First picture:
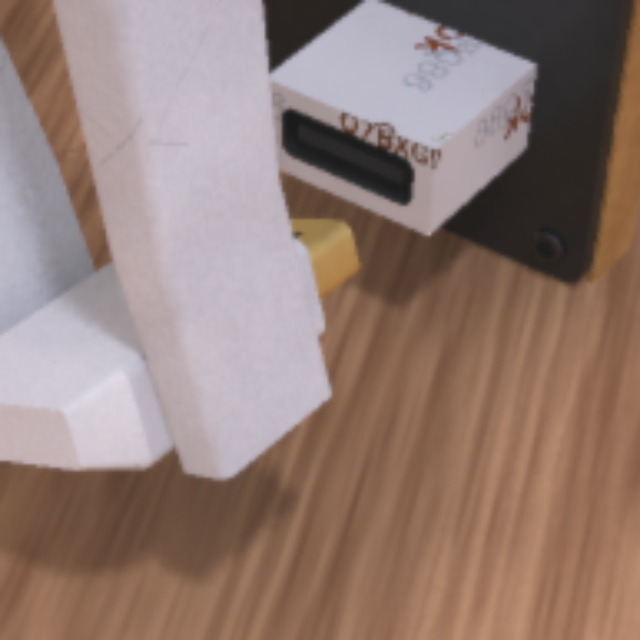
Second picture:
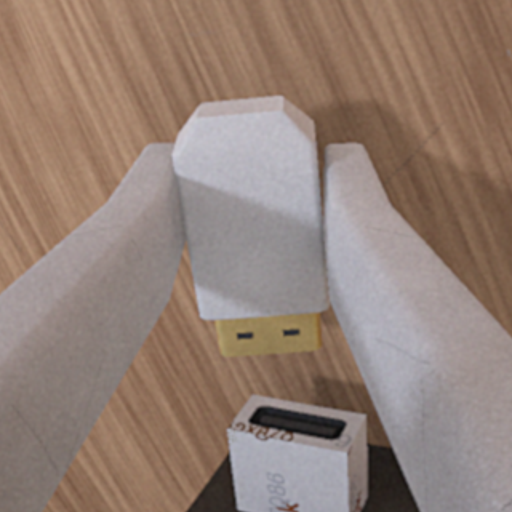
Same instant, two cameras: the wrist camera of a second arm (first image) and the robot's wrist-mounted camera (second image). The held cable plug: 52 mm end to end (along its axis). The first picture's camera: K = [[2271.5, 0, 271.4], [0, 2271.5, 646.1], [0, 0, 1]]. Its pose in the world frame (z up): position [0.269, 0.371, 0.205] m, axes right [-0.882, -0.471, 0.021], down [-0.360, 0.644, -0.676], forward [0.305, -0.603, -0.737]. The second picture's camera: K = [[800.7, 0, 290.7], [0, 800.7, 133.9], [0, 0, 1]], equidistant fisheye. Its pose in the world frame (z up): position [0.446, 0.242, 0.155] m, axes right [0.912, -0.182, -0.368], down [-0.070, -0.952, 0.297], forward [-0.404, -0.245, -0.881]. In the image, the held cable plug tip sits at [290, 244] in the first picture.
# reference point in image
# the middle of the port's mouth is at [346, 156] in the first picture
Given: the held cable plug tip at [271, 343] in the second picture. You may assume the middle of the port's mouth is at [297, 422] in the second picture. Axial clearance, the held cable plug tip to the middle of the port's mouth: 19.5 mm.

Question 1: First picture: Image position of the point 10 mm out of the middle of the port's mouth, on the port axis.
[303, 192]
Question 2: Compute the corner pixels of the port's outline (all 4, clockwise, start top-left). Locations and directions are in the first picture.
[282, 104], [415, 161], [411, 210], [280, 152]
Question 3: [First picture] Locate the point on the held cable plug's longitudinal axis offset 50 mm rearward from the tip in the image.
[38, 425]
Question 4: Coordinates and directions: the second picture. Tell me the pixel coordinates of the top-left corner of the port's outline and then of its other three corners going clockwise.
[259, 403], [349, 420], [338, 441], [245, 423]
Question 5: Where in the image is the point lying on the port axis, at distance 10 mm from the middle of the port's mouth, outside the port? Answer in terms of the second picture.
[294, 385]
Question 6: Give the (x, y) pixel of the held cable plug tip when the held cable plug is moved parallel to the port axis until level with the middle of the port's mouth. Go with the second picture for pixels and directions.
[277, 417]
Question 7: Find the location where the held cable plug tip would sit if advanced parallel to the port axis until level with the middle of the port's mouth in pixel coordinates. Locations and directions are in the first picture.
[375, 172]
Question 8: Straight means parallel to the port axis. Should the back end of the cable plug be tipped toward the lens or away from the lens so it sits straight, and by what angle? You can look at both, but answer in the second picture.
Away from the lens, 5°
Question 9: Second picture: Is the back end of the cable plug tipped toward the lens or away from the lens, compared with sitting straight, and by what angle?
Toward the lens, 5°
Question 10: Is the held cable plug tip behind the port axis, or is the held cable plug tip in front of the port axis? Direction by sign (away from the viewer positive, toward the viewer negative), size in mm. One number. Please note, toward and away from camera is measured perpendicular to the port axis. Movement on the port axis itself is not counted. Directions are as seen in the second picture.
+2.3
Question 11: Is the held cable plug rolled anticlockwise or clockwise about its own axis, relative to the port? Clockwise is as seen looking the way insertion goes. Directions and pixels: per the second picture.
anticlockwise
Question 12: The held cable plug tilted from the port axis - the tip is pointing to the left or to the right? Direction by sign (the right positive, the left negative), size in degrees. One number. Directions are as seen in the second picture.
+2
